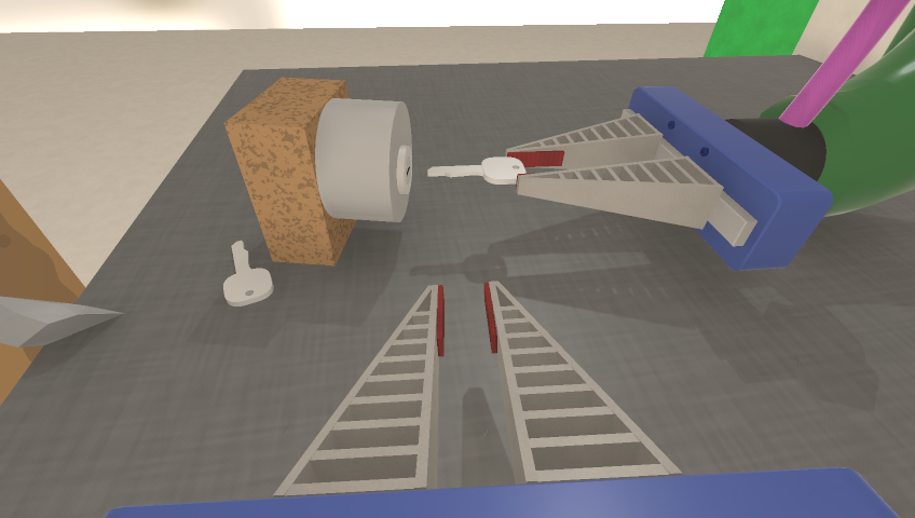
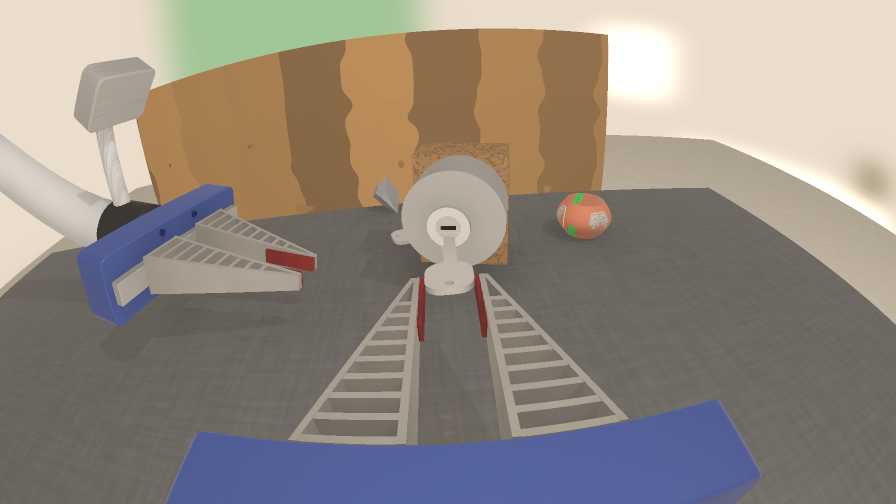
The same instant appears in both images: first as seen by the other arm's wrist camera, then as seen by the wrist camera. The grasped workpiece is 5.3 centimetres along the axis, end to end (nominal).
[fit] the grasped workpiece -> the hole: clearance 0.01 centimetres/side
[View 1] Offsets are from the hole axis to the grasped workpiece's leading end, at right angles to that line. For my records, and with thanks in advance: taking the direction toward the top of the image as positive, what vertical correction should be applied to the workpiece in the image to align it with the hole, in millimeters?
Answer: +1 mm

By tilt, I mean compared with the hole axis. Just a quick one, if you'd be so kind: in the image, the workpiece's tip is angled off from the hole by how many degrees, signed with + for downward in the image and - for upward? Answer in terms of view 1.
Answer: +5°

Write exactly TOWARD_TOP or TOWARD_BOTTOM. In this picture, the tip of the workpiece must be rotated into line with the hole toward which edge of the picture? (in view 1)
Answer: TOWARD_TOP

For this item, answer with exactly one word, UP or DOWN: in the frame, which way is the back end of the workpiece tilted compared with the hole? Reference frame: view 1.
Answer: UP

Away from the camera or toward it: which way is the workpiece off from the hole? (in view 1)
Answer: away

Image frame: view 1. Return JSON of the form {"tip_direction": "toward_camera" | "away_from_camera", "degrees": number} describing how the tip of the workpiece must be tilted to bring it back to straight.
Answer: {"tip_direction": "away_from_camera", "degrees": 10}
